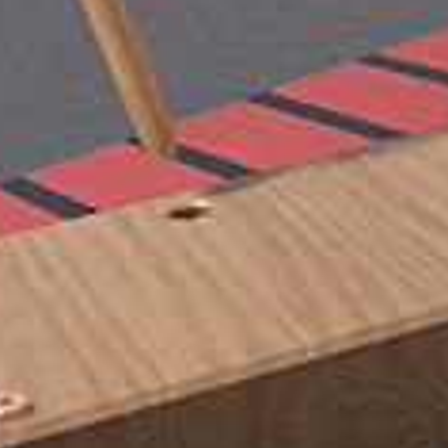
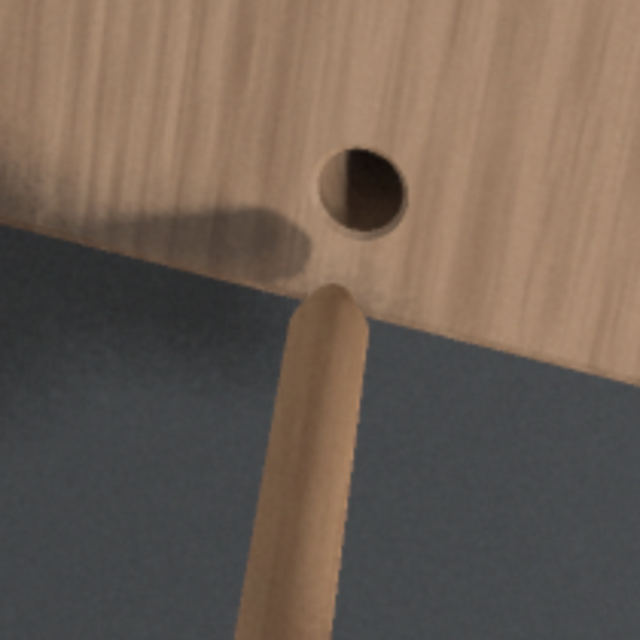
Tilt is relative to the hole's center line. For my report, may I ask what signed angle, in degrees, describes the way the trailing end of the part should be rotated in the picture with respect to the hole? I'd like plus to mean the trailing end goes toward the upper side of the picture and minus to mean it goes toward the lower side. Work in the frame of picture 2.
+16.9°
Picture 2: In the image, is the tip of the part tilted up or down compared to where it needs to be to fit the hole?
up
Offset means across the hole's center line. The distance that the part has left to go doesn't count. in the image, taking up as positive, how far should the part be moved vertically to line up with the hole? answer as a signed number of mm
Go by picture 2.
+5.7 mm
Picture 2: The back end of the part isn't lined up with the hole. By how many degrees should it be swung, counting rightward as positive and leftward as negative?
-9.1°
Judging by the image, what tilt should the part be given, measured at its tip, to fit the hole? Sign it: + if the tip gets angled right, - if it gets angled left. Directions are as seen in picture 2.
9.1°
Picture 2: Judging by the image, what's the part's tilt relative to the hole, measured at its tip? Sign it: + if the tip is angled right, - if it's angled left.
-9.1°
